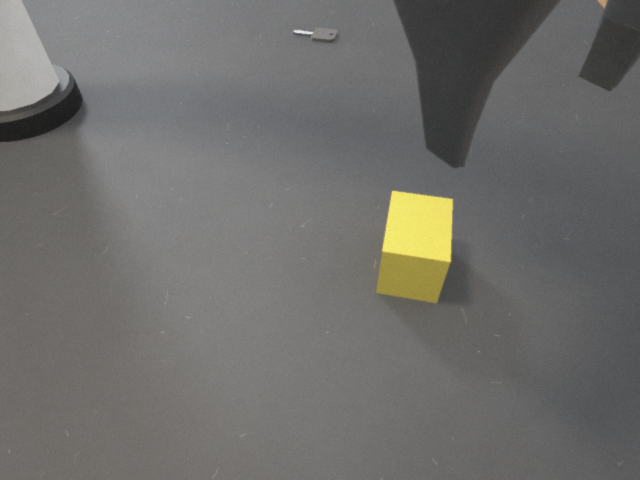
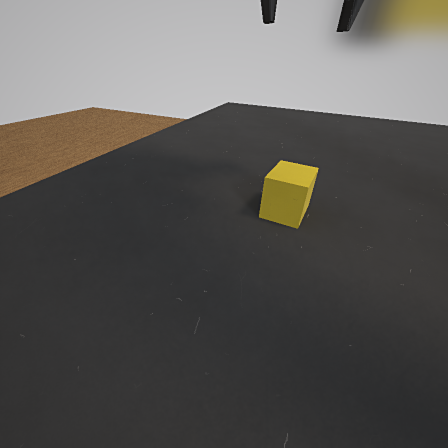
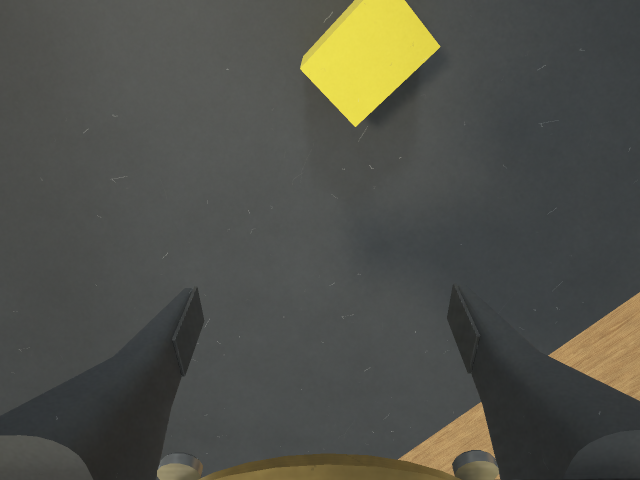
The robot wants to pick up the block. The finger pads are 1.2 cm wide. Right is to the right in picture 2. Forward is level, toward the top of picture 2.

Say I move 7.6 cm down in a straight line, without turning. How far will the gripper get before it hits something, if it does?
All the way
